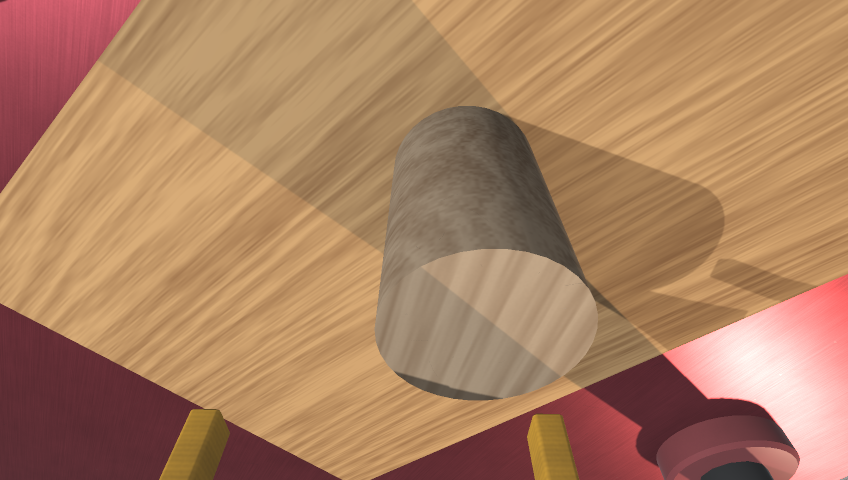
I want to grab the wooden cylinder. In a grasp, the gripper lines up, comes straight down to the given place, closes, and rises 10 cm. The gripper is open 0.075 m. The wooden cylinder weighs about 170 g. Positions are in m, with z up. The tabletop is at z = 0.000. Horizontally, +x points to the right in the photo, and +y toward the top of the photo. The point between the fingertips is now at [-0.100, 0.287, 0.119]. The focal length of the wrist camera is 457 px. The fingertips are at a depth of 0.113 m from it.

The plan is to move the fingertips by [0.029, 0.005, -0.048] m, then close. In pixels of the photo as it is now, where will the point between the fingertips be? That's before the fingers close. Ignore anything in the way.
[479, 277]

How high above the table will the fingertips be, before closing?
0.071 m

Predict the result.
It's held firmly, and lifts cleanly.
